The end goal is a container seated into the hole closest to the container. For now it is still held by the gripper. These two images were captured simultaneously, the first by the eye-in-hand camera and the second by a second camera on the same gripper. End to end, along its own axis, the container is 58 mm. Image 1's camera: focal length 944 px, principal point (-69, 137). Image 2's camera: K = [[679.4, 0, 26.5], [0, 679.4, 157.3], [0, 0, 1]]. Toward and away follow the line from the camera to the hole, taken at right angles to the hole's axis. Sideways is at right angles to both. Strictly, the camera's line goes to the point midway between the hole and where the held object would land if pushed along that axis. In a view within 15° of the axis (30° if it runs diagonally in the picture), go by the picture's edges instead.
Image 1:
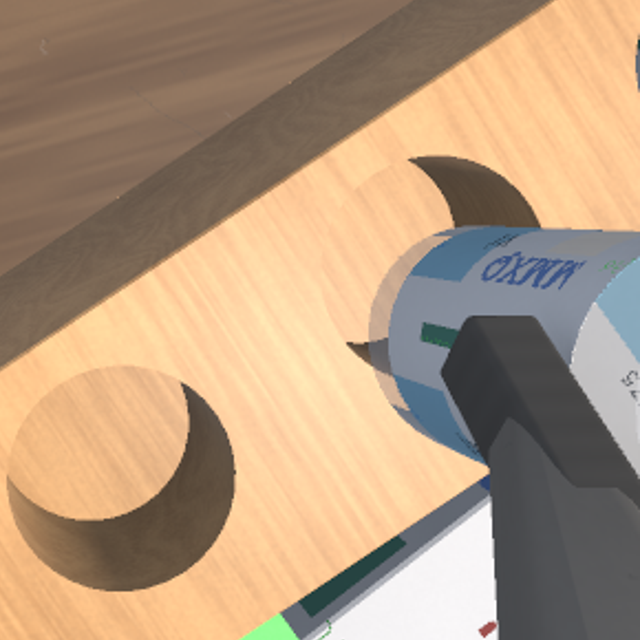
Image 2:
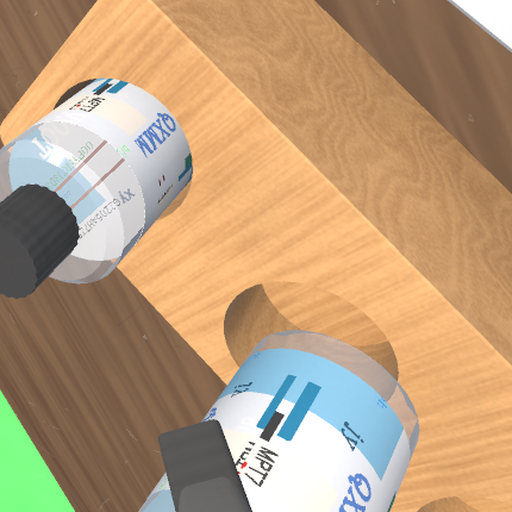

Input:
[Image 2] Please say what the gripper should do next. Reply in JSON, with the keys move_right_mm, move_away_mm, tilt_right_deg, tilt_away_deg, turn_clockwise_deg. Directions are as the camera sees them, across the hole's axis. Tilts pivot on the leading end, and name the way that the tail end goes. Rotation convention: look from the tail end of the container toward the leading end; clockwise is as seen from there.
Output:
{"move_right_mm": -6.1, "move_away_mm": 2.4, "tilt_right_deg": 6, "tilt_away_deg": -3, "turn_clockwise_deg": 0}
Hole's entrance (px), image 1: (434, 270)
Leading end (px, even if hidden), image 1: (469, 336)
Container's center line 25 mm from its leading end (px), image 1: (622, 372)
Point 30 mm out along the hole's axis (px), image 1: (602, 324)
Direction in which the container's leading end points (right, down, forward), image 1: [-0.02, 0.07, 1.00]
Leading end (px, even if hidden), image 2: (332, 390)
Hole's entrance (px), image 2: (304, 351)
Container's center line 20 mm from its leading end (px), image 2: (282, 479)
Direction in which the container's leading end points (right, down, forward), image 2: [0.64, -0.44, 0.63]
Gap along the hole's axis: 8 mm
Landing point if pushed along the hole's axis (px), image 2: (344, 358)
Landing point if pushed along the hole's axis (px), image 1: (431, 320)
